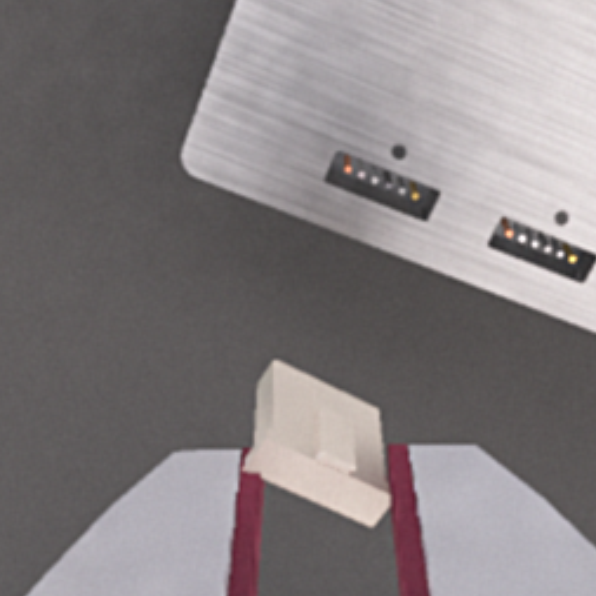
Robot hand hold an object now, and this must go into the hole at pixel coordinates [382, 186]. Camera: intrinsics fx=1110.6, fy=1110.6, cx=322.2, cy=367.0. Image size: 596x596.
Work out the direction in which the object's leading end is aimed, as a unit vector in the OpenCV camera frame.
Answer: [-0.02, -0.54, 0.84]

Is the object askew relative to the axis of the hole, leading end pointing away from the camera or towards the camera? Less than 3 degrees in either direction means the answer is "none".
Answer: Towards

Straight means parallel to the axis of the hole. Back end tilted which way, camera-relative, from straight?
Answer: Away from the camera.

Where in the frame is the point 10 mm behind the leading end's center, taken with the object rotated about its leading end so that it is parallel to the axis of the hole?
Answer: (319, 440)

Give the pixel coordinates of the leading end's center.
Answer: (318, 396)

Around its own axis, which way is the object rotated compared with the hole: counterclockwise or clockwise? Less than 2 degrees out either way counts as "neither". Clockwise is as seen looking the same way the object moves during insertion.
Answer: Clockwise

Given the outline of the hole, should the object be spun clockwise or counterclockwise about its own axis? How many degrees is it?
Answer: 8 degrees counterclockwise

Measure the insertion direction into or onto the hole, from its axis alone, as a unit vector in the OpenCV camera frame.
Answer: [-0.01, -0.48, 0.88]

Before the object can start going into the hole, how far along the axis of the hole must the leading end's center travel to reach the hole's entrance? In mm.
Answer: 23.9 mm

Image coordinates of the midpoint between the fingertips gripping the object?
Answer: (325, 464)

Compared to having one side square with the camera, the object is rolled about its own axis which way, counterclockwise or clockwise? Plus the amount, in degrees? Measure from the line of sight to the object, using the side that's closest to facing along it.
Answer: 32 degrees clockwise

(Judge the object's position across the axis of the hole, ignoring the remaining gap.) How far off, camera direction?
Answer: 17.7 mm too far from the camera.

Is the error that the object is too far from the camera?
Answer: Yes

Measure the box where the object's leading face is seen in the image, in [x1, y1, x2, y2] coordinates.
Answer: [256, 357, 379, 433]

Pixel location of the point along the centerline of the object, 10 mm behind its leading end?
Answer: (319, 445)

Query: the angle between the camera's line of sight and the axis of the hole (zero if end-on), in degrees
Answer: 20

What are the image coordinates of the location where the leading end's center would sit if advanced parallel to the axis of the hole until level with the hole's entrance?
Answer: (317, 312)

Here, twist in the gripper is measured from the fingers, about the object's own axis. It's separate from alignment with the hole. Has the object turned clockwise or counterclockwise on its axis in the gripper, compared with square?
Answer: Clockwise

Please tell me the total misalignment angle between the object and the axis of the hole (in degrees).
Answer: 4
